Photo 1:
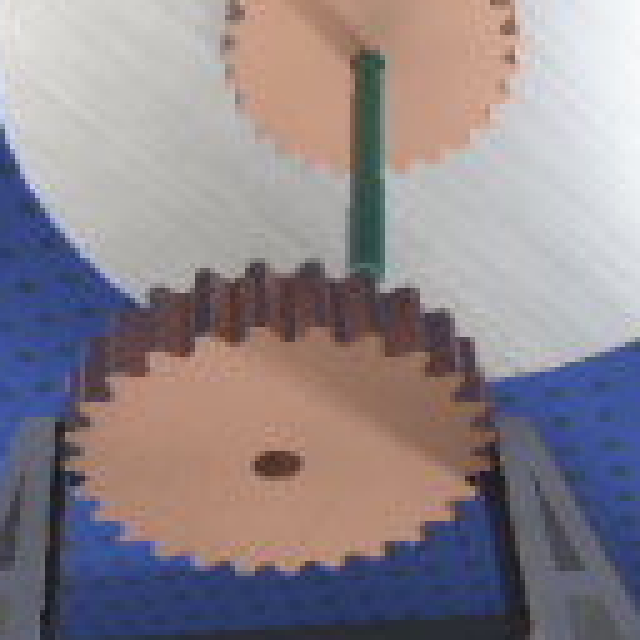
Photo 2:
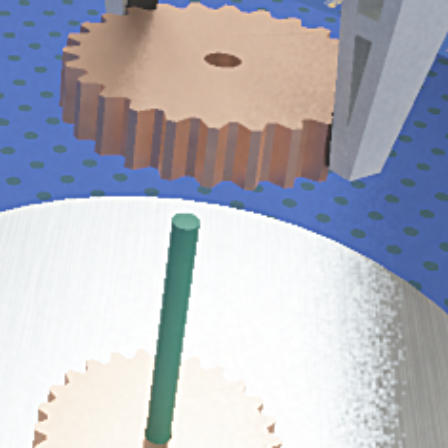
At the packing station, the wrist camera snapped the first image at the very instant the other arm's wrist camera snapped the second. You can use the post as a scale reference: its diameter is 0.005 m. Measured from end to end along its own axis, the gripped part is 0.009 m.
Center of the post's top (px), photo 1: (365, 275)
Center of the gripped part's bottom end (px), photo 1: (273, 401)
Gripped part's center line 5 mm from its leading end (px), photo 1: (275, 436)
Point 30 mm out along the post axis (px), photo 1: (364, 444)
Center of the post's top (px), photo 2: (186, 220)
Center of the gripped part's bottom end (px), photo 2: (216, 114)
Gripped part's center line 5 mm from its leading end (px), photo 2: (219, 84)
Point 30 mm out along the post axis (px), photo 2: (205, 71)
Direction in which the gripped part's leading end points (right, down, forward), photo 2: [-0.07, 0.90, 0.43]
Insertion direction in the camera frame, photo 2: [-0.07, 0.84, 0.54]
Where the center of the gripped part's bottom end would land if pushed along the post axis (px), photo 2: (195, 268)
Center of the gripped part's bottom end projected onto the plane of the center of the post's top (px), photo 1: (285, 234)

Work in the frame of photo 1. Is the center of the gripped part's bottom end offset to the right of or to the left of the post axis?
Left

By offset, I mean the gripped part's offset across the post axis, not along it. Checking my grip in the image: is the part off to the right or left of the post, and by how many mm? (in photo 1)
Left, 11 mm

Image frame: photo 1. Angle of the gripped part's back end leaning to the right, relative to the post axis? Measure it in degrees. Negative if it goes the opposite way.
6

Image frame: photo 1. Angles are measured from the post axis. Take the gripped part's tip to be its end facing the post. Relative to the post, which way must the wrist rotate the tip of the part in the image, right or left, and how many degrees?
Right, 6 degrees

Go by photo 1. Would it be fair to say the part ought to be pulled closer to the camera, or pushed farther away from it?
pushed

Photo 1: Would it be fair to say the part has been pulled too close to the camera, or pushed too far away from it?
pulled

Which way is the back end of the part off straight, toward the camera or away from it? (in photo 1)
Away from the camera, by 4°.

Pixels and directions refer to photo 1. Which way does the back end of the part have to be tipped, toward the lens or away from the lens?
Toward the lens

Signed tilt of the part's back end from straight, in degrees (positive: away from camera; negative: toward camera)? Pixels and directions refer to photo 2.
+7°
